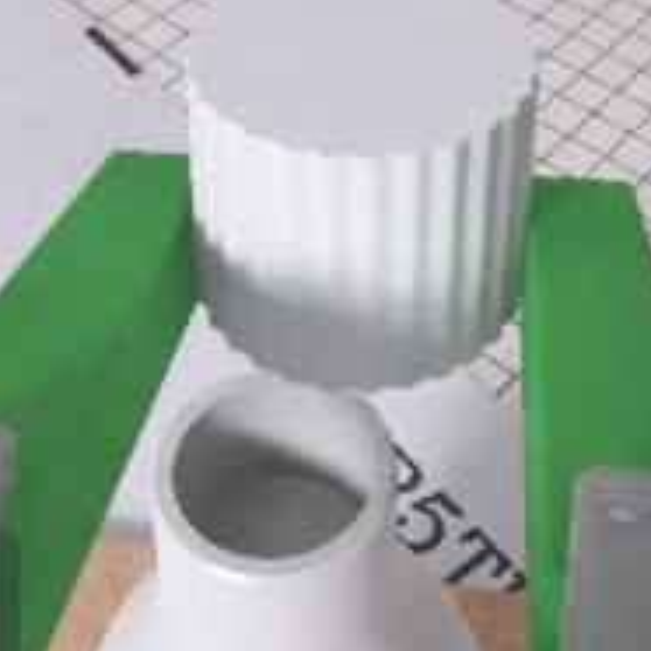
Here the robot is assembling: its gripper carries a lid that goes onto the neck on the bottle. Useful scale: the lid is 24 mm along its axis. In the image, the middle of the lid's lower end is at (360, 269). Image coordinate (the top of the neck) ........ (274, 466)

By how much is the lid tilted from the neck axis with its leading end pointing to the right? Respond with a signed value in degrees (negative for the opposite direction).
-1.1
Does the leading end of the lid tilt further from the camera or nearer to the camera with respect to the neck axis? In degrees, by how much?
nearer, 5.4°
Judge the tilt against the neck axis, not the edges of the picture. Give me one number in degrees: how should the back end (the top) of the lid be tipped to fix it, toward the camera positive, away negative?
+5.4°
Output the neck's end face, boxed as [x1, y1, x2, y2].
[155, 370, 393, 576]
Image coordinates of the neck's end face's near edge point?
(274, 576)
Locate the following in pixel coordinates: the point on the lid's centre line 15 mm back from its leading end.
(362, 136)
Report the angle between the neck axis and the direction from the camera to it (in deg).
36.4°
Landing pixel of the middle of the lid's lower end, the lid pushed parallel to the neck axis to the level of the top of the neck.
(361, 440)
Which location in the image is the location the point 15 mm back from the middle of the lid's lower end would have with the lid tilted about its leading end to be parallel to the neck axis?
(359, 147)
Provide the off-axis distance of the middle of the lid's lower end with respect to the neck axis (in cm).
0.9 cm
